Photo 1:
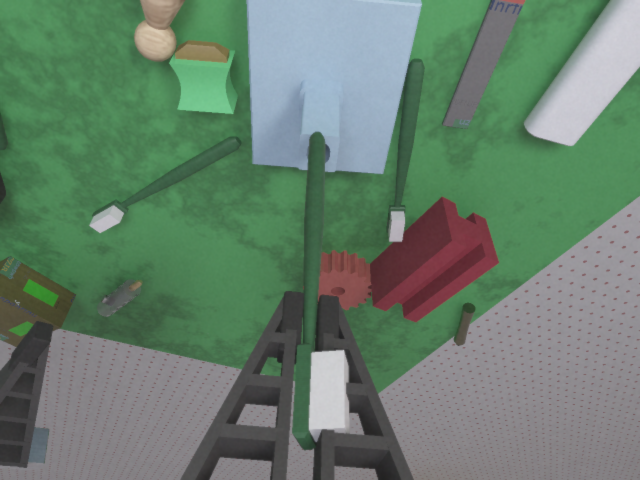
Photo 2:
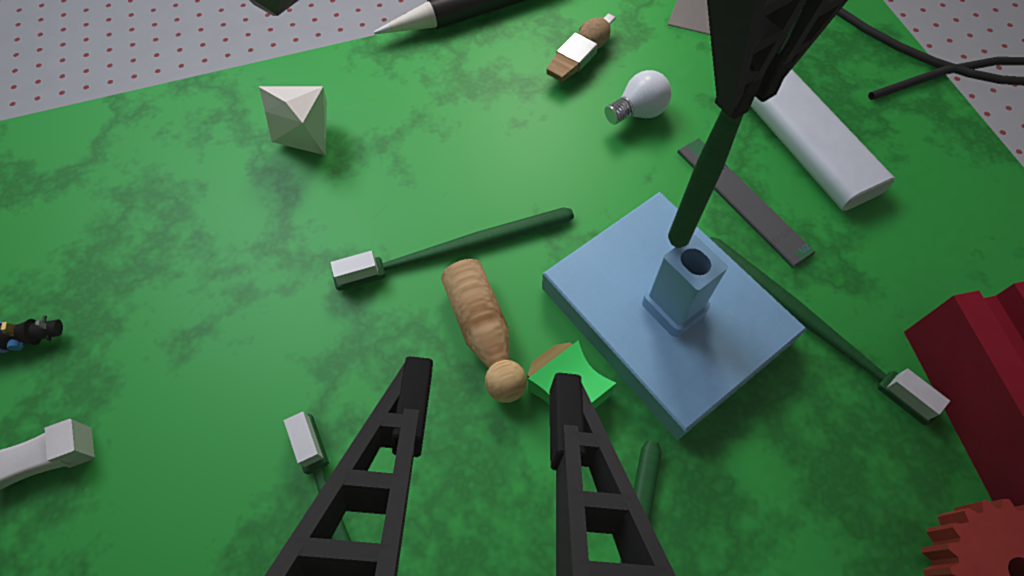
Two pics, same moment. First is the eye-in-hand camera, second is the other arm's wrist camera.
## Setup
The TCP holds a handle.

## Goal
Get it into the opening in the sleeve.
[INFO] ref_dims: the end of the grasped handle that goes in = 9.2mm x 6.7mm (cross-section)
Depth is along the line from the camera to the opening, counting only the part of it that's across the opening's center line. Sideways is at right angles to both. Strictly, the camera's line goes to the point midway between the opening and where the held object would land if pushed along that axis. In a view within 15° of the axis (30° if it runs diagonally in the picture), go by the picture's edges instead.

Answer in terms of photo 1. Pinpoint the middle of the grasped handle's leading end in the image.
(317, 136)

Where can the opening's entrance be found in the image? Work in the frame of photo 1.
(318, 153)

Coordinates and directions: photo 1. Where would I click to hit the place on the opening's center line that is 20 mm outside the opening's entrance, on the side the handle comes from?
(317, 182)

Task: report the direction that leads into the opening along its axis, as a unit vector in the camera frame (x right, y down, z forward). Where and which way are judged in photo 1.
[0.02, -0.74, 0.68]

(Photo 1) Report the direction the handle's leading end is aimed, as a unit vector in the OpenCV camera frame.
[0.02, -0.74, 0.67]

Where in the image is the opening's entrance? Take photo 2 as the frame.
(695, 261)

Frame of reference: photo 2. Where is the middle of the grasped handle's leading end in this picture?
(676, 243)

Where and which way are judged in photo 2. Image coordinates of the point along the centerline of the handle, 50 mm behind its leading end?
(708, 168)

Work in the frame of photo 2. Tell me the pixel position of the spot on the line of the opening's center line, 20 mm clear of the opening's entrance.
(708, 236)

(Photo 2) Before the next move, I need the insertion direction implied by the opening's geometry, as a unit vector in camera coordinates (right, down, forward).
[0.02, 0.45, 0.89]

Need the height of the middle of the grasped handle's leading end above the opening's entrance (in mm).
1.9 mm

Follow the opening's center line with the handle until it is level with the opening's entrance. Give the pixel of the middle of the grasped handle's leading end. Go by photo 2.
(675, 245)

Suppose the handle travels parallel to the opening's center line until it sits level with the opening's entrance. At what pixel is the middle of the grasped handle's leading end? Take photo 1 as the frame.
(317, 134)

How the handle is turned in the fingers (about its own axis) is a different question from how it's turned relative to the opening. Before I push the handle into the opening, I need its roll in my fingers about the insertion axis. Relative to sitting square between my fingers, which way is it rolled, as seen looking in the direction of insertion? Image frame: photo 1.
Counterclockwise

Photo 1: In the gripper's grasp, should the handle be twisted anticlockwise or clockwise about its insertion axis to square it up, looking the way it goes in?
Clockwise

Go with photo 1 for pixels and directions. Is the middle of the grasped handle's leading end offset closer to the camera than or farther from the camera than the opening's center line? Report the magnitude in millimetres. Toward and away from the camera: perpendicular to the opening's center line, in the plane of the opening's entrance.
Closer, 10.8 mm

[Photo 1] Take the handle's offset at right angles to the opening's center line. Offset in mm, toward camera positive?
10.8 mm

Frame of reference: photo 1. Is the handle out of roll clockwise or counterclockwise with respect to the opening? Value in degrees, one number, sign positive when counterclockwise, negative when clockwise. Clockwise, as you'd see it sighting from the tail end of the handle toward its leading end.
14.8

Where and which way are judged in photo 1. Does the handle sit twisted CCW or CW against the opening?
It sits twisted 14.8° CCW.

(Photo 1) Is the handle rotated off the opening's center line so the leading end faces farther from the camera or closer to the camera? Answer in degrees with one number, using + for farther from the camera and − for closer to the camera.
-0.4

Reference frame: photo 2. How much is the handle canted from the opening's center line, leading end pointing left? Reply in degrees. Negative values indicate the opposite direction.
0.4
